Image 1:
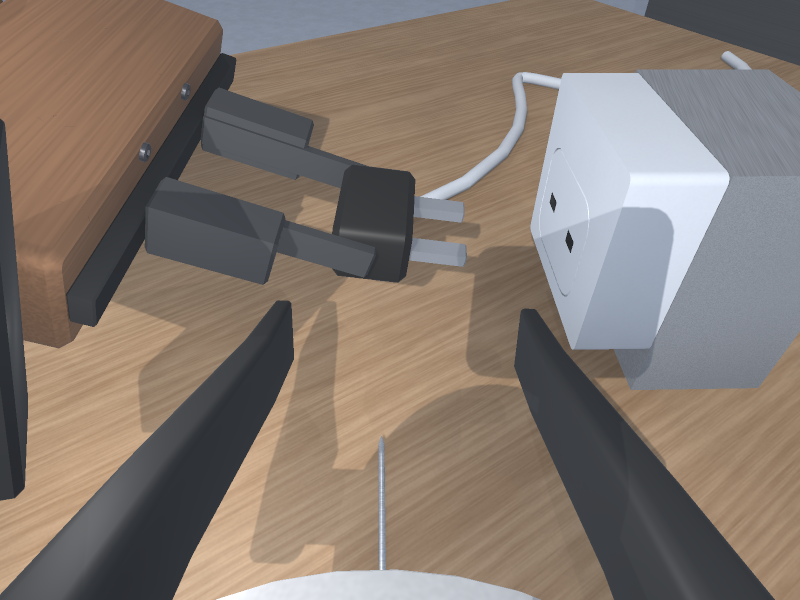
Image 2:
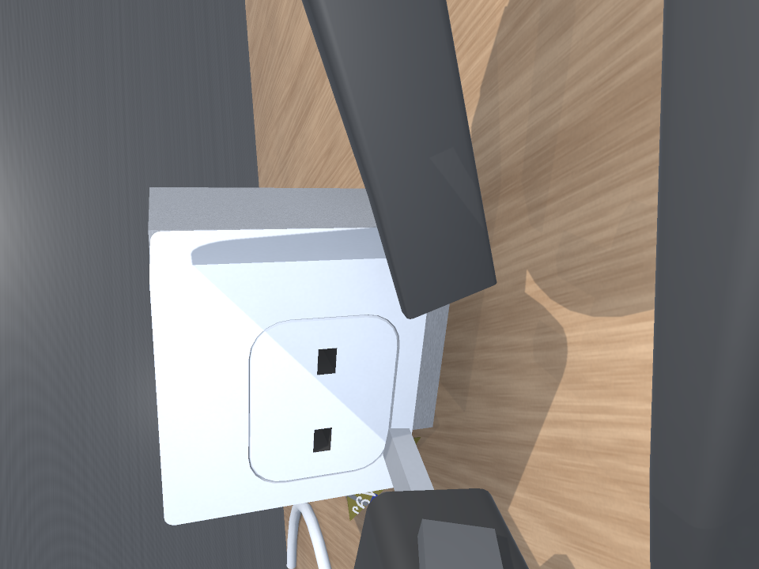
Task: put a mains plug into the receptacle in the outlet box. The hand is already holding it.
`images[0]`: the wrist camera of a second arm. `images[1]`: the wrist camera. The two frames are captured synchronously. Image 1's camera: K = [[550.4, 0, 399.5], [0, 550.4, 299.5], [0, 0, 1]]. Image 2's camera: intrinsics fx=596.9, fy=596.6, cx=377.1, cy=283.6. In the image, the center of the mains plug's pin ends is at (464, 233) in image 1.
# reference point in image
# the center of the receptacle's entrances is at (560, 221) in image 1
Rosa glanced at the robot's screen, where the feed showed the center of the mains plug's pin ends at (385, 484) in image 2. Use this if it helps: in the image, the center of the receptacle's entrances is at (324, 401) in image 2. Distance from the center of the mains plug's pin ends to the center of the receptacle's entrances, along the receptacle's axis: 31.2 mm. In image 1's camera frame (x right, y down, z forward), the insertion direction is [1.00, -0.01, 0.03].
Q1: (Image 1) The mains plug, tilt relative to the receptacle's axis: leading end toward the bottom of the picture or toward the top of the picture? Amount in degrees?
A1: down, 7°

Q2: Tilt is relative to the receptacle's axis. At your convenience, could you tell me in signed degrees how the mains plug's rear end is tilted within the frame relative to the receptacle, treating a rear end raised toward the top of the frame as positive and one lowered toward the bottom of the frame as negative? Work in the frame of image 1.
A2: +7°

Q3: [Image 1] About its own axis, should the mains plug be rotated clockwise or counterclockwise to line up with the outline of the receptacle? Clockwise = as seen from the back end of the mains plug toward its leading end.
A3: counterclockwise

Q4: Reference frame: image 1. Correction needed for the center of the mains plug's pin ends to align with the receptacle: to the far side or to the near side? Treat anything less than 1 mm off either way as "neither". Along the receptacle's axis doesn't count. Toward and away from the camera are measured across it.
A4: near side

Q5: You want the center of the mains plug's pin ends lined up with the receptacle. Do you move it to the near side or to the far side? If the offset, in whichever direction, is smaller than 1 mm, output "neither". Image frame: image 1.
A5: near side
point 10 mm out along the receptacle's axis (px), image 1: (530, 221)
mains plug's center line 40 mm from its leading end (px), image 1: (343, 218)
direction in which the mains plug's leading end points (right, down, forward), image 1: [0.99, 0.11, 0.05]
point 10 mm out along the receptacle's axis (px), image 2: (335, 426)
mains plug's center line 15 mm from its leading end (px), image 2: (404, 547)
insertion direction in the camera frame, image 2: [-0.32, -0.37, 0.87]
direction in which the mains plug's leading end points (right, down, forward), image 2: [-0.22, -0.44, 0.87]
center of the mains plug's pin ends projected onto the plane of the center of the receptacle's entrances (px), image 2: (341, 398)
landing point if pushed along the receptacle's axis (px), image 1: (558, 232)

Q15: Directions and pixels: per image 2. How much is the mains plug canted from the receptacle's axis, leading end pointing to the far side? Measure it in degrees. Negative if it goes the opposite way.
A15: -1
